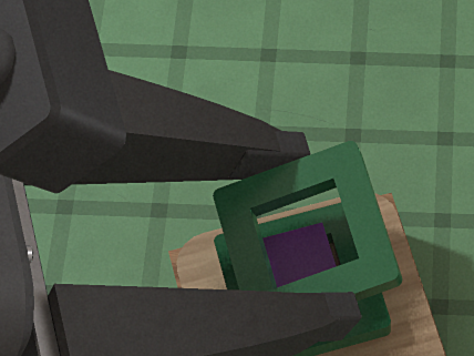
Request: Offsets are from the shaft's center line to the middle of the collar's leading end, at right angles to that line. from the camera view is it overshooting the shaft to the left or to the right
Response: to the right
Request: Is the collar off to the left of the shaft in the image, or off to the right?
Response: It's off to the right.
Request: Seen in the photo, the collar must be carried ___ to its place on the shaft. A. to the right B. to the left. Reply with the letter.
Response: B
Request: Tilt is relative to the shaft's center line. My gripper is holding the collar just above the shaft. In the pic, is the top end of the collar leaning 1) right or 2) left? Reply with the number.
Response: 2
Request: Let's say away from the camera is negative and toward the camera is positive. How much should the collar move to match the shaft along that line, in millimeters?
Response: +2.2 mm
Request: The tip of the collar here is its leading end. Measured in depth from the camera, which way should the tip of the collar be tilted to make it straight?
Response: Toward the camera
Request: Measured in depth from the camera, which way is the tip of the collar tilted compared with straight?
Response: Away from the camera
